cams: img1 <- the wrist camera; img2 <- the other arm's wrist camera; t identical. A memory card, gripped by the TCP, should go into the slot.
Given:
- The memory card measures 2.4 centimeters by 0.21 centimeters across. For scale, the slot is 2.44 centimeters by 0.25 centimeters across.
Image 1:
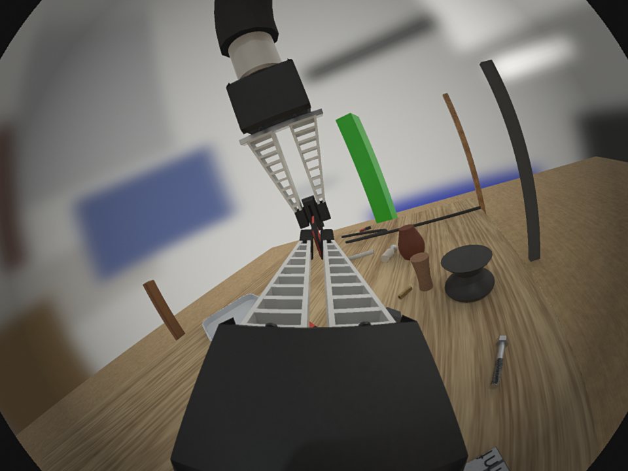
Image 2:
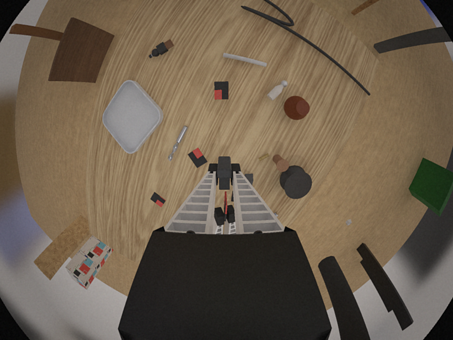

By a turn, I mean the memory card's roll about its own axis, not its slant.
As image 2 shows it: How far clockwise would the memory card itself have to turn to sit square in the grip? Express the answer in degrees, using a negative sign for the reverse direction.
-16

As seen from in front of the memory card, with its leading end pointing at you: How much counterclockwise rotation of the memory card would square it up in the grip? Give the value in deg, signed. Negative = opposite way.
16

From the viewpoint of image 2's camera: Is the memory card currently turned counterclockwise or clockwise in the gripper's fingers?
clockwise

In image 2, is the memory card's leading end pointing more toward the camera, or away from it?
toward

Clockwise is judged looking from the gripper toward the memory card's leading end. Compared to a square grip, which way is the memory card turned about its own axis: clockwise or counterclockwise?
counterclockwise
